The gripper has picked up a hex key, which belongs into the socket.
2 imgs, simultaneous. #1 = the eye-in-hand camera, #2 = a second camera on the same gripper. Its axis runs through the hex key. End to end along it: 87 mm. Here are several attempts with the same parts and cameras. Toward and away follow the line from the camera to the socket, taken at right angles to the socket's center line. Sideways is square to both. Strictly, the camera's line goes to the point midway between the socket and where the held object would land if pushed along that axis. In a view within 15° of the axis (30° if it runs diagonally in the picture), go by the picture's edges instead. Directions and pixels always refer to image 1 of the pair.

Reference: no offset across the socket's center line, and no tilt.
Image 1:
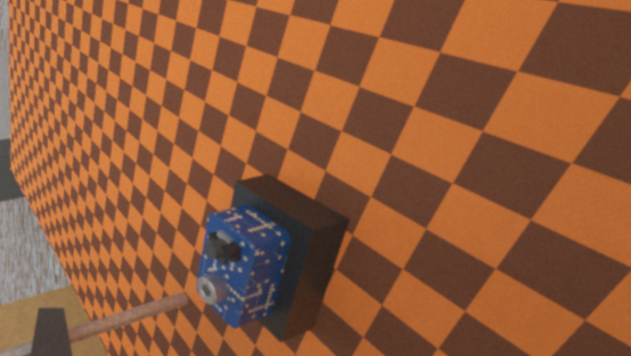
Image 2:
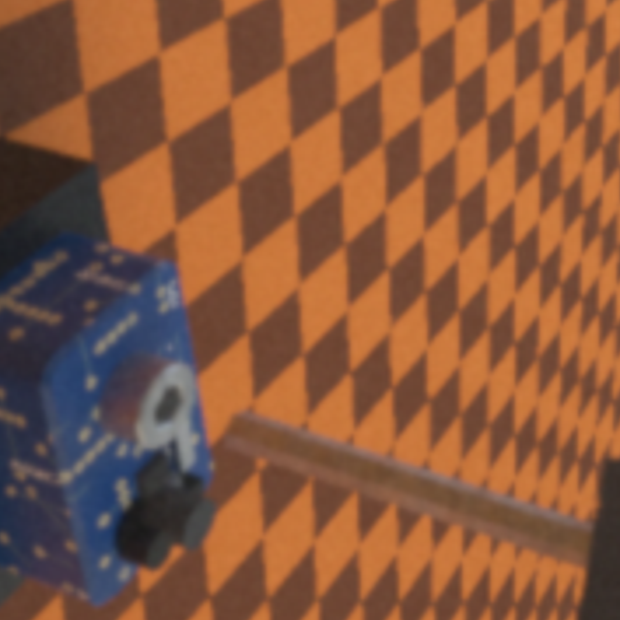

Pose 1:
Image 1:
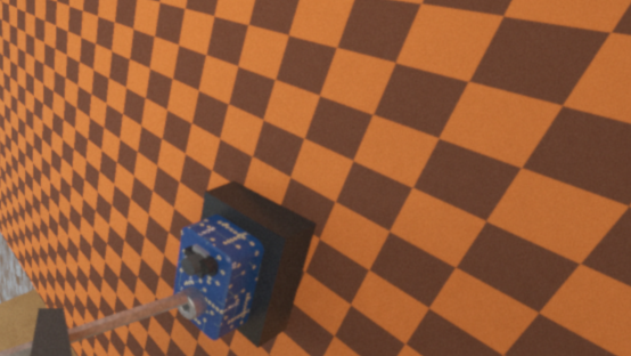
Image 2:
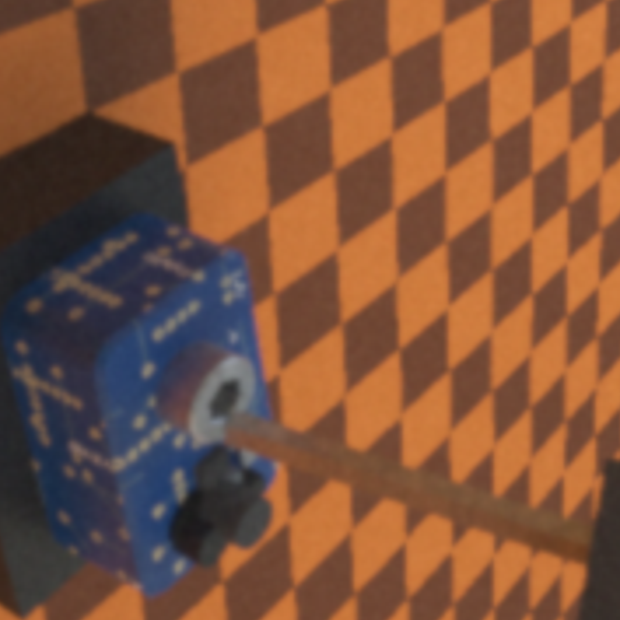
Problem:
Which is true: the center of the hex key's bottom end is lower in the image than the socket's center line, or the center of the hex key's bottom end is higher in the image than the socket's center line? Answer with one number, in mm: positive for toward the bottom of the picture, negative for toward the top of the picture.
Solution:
-2

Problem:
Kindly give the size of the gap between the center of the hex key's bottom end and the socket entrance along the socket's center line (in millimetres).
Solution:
0

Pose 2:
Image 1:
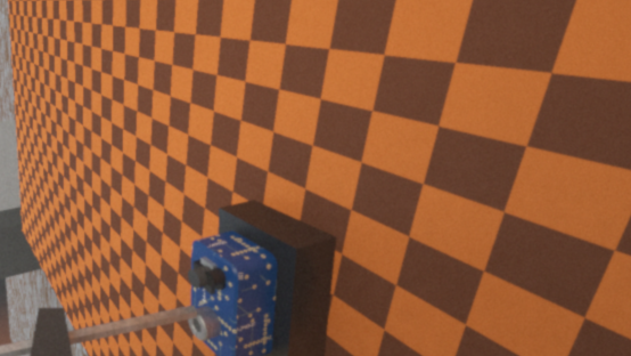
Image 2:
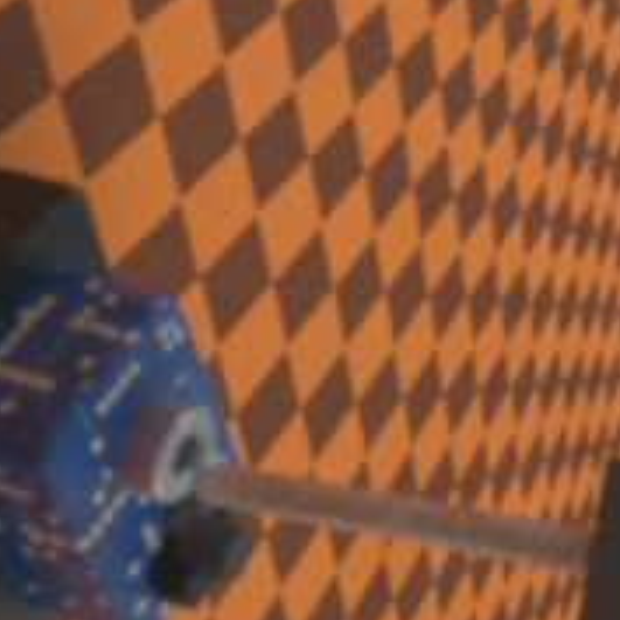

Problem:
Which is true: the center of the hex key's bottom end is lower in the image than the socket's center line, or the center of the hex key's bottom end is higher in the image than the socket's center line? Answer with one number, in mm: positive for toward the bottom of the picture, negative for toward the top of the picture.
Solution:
-4

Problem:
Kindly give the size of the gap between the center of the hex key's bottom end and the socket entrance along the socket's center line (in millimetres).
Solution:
0
